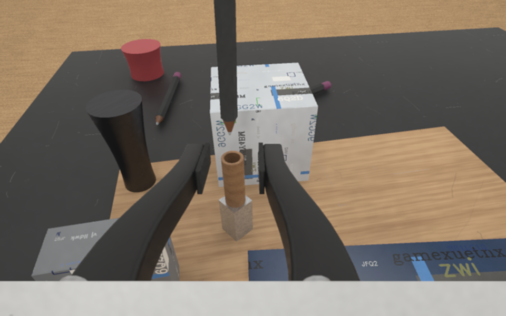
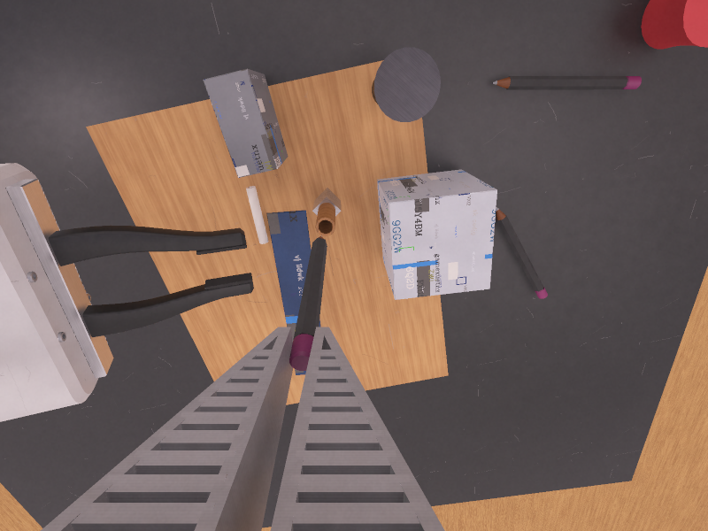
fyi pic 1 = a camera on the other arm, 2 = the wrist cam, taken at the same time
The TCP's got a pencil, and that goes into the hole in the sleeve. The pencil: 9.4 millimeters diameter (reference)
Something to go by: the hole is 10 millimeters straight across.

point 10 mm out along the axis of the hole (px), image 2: (325, 232)
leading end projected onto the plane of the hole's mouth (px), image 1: (231, 159)
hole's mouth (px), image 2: (325, 227)
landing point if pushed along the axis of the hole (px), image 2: (322, 227)
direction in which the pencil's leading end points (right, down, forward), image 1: [-0.02, 0.75, 0.67]

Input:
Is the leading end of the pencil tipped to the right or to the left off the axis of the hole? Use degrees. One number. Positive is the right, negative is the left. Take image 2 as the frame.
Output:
1.0

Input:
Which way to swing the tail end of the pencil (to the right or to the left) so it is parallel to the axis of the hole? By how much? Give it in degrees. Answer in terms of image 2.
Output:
right, 1.0°
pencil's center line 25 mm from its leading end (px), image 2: (318, 253)

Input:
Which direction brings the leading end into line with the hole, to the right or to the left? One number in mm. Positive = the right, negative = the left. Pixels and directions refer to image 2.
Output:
2.3

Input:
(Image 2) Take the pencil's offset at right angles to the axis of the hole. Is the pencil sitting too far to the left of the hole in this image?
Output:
Yes

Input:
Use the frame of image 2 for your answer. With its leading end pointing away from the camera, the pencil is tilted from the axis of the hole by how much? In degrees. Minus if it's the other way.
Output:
-2.0

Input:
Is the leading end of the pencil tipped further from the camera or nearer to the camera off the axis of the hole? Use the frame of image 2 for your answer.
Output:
nearer
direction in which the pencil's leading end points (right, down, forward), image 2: [-0.02, -0.46, 0.89]
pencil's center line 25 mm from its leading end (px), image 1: (228, 96)
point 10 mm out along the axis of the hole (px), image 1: (231, 144)
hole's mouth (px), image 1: (232, 157)
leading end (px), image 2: (321, 236)
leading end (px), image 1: (229, 134)
